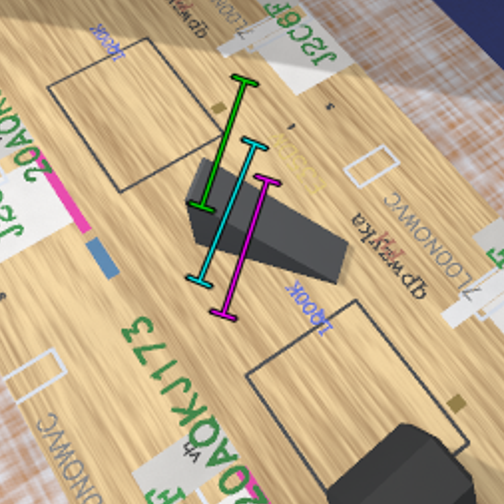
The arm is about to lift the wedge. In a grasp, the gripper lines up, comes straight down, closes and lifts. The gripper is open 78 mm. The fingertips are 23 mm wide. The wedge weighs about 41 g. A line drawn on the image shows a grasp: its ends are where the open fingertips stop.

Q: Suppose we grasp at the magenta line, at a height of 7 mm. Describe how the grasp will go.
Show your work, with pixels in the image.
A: Open fingertips: [223, 314] and [267, 179]
Way in: clear.
The fingers overlap it by 32 mm from their tips.
Width at the pads: 23 mm
Once gripped, the pads press on it head-on.
Weight: about 41 g
Center of mass: [251, 224], 1 mm horizontally from the middle of where it's gripped
The pads can hold that.
Answer: It's held firmly, and lifts cleanly.
